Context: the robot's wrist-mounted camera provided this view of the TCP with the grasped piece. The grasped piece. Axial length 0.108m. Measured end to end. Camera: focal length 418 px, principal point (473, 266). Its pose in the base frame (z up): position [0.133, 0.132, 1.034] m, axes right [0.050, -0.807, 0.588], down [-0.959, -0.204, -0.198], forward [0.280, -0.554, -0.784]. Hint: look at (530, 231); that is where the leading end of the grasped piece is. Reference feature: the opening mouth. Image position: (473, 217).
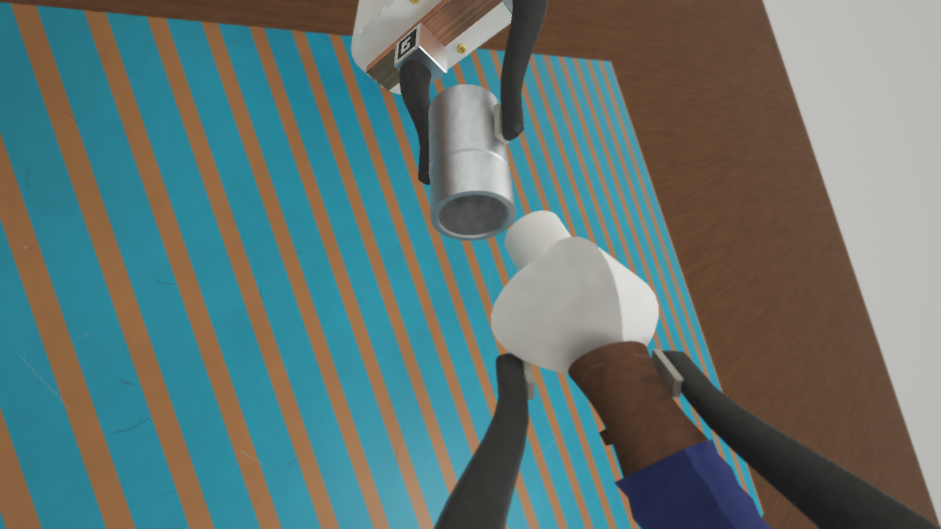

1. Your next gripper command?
Swing the grasped piece's back end 18 degrees to the left and 4 degrees further from the camera, pivoting on its tip. Move the grasped piece 18.4 mm to the left and 6.6 mm nearer to the camera. Then push it straight in.

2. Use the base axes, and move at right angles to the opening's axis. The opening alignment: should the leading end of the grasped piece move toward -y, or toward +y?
+y

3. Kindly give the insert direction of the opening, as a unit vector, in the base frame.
[0.97, -0.03, -0.25]

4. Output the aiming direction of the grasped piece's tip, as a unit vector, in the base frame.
[0.86, 0.14, -0.48]

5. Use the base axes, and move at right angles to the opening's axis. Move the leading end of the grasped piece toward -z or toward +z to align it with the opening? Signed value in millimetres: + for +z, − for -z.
-7.7

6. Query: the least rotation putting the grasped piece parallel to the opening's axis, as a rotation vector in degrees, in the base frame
[-3, -15, -10]

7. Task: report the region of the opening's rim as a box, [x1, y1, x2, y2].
[438, 196, 507, 236]

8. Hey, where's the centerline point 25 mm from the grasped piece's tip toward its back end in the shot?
(566, 290)

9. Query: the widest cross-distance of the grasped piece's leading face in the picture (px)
57 px

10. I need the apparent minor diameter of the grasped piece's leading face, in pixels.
31 px

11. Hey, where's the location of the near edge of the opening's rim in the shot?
(468, 196)

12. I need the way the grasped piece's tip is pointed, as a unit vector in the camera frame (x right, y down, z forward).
[-0.36, -0.76, 0.54]

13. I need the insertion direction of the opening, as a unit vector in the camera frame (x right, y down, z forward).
[-0.07, -0.87, 0.48]

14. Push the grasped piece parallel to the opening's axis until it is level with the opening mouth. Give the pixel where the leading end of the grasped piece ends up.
(529, 221)
